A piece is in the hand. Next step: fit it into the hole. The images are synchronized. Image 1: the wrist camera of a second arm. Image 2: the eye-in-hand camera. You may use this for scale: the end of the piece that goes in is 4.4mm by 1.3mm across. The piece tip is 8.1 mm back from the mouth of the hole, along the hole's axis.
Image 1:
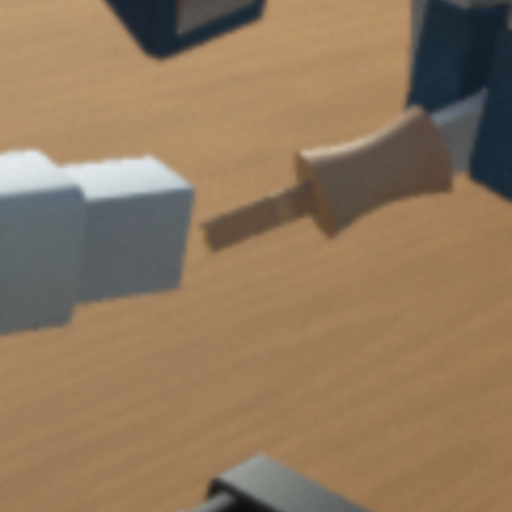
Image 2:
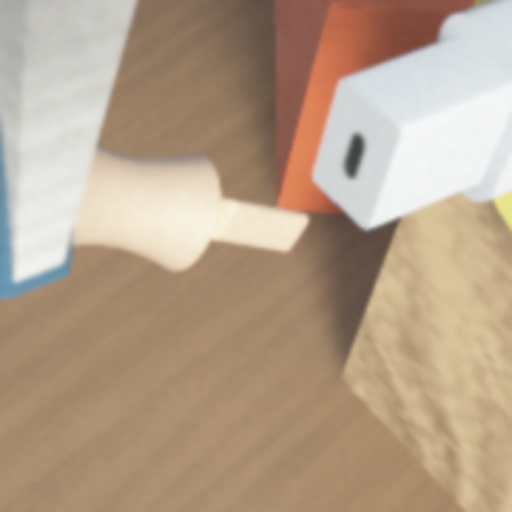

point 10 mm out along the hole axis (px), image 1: (238, 213)
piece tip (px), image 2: (295, 232)
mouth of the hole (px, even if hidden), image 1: (163, 223)

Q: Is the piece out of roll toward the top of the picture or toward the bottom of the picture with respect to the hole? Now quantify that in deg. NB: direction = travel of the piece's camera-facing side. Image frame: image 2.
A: 0.0°
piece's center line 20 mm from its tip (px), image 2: (125, 202)
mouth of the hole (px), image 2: (354, 156)
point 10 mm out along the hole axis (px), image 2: (271, 188)
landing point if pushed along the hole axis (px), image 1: (145, 246)
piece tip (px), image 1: (205, 238)
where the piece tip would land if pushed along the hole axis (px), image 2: (361, 205)

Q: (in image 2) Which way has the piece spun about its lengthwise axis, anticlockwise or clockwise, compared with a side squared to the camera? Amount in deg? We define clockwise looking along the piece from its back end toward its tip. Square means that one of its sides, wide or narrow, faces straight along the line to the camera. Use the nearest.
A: clockwise, 31.6°

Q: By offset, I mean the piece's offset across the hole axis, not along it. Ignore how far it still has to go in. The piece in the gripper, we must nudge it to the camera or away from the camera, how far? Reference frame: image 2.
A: To the camera, 1.4 mm.

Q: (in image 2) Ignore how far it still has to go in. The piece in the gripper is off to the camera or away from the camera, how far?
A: Away from the camera, 1.4 mm.
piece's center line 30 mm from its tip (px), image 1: (445, 144)

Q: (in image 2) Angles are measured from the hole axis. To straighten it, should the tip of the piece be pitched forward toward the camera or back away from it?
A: The tip should be pitched forward toward the camera.

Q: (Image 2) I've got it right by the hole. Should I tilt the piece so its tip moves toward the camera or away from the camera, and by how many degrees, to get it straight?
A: Tip toward the camera, 10.1°

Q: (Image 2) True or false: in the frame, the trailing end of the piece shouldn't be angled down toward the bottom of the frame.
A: False

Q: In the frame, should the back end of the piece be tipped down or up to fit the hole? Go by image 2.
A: down
